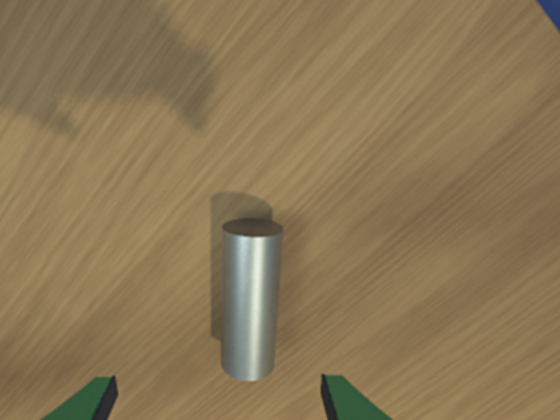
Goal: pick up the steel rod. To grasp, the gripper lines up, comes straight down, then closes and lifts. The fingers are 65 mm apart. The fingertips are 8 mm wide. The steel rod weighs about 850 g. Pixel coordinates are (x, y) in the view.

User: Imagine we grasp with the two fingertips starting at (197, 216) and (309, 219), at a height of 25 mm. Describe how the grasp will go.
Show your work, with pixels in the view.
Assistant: Way in: clear.
Between the pads: nothing. They close 4 mm to the side of it.
Answer: The fingers miss it, and close on air.
